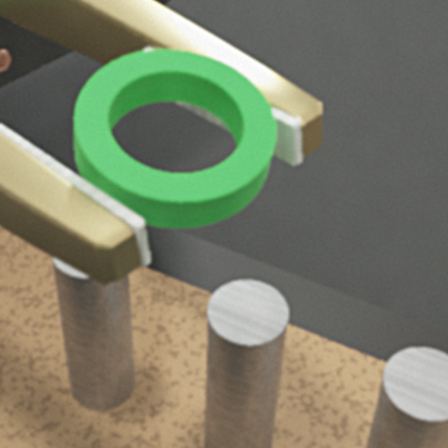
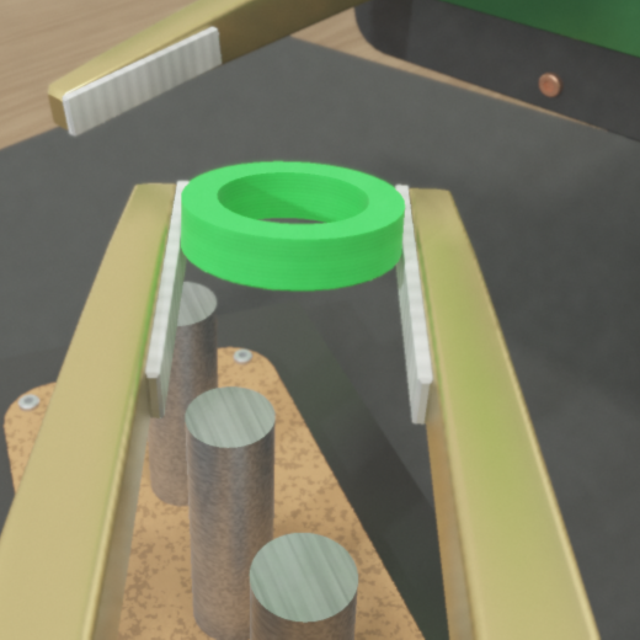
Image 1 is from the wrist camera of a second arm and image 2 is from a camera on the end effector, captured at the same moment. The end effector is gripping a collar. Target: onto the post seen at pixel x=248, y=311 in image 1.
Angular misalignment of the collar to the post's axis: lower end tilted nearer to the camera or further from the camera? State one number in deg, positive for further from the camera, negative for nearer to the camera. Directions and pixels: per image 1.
7.4
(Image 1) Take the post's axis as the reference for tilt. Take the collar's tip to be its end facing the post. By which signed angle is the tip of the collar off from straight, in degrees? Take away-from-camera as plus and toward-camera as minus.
+7.4°
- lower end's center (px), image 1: [172, 150]
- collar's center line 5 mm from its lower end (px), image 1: [175, 125]
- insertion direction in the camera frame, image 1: [-0.01, 0.72, 0.69]
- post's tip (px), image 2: [230, 415]
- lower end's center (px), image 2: [291, 244]
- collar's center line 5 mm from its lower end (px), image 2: [292, 205]
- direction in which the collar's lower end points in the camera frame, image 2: [-0.04, 0.95, 0.31]
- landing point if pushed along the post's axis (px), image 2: [287, 459]
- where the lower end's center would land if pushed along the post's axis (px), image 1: [173, 307]
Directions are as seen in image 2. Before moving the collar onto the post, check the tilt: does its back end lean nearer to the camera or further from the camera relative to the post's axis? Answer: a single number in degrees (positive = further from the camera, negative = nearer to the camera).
9.0
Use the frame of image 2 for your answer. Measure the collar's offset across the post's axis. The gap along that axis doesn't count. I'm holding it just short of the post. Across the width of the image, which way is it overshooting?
To the right.
